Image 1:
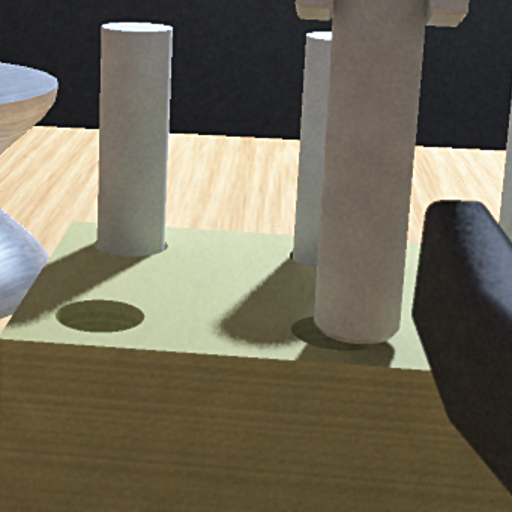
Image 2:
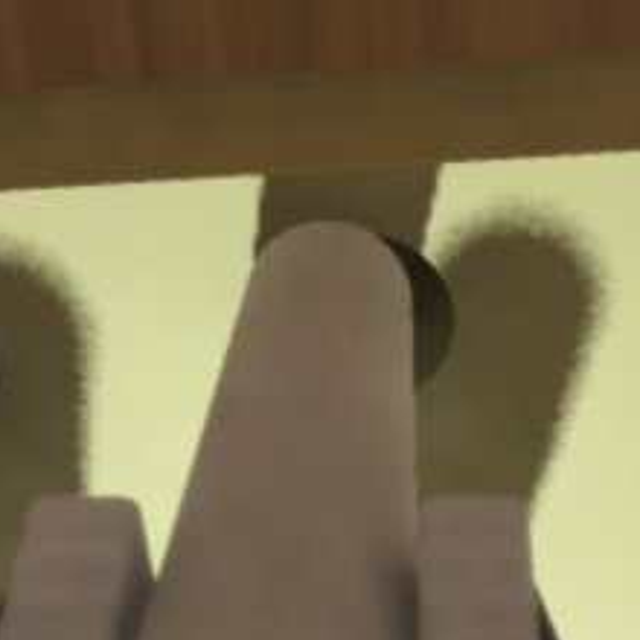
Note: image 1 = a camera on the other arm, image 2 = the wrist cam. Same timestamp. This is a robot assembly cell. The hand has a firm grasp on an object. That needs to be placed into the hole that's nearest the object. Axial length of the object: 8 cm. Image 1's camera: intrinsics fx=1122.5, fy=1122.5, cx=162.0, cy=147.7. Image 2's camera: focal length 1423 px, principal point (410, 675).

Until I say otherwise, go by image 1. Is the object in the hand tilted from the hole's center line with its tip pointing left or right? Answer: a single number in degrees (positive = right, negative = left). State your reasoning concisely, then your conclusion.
Tip at (356, 327)
50 mm back along its center line: (378, 20)
If it were straight, that would be at (380, 18)
The difference has a component of 1.4 px left
At about 6.73 px/mm, that's 1.4 / 6.73 = 0.2 mm
Its rear end leans asin(0.2 / 50) = 0° that way
Final answer: 0

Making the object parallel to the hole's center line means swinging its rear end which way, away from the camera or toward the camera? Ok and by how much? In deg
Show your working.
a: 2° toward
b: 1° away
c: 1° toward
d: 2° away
If it were straight, the object would be seen about 69° from end-on
It's seen about 67° from end-on
Its rear end leans 69 - 67 = 2° toward the camera, so its tip points away from the camera
Final answer: d

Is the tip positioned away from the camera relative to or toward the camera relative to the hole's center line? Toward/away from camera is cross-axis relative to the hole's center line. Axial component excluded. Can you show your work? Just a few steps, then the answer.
Image 1: tip at (356, 327), hole at (336, 332)
Image 2: tip at (329, 301), hole at (367, 322)
Let g be the gap along the axis, d the offset away from image 1's camera, and s the offset to the right in image 1
s ≈ 3.1 mm
In image 1 it looks 1.0 mm out along the axis: 0.93 g + 0.37 d = 1.0
In image 2 it looks -1.5 mm out along the axis: 0.35 g + 0.93 d + 0.06 s = -1.5
Solving: g = 2.1 mm, d = -2.6 mm
Final answer: Toward
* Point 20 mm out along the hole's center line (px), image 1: (345, 215)
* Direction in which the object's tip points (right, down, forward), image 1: [-0.02, 0.97, 0.26]
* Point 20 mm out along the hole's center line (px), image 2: (360, 421)
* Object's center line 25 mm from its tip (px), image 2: (313, 416)
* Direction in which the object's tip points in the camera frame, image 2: [0.00, -0.54, 0.84]
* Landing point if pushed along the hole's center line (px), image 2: (330, 292)
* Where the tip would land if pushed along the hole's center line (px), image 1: (355, 340)

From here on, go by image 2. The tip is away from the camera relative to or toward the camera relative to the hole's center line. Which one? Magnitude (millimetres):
Toward, 2.3 mm

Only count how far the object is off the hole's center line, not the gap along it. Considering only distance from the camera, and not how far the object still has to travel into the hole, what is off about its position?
It is too close to the camera
